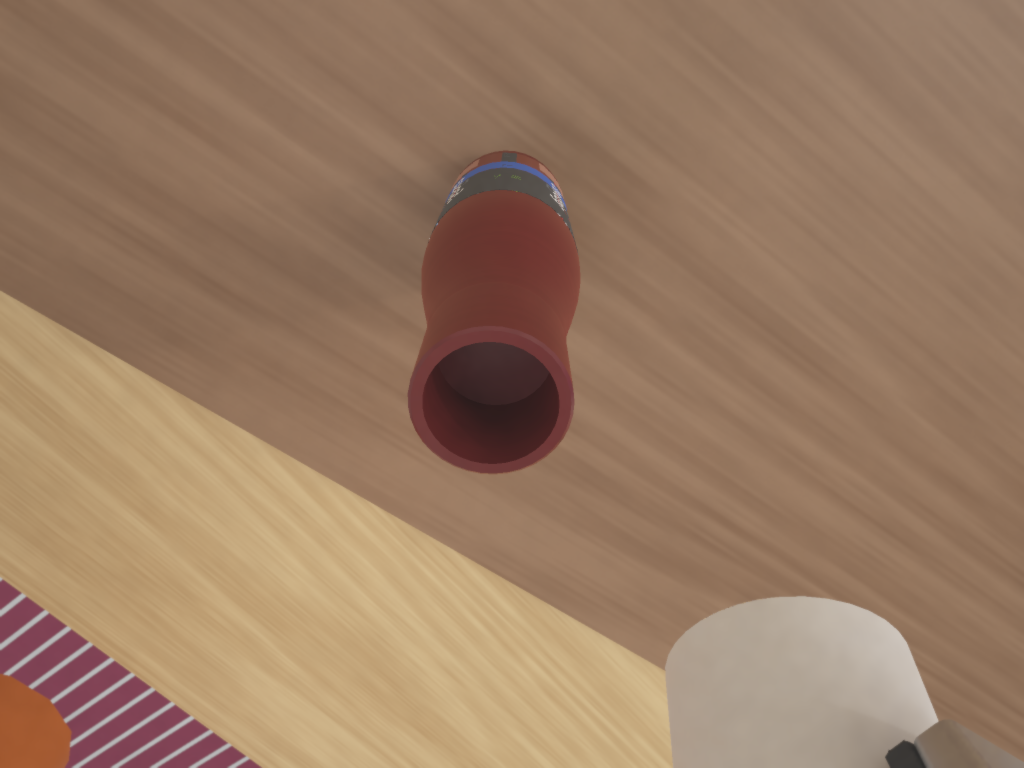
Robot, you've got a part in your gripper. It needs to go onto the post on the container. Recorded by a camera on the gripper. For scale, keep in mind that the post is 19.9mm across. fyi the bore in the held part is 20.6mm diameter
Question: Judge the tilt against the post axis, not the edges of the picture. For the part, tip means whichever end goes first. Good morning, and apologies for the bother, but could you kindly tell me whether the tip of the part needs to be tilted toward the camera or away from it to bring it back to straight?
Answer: Away
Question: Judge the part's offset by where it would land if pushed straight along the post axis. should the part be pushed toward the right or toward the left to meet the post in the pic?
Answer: toward the left
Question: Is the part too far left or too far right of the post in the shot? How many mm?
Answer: Right, 25 mm
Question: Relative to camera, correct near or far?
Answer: Near
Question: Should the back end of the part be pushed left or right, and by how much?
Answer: Right, 7°
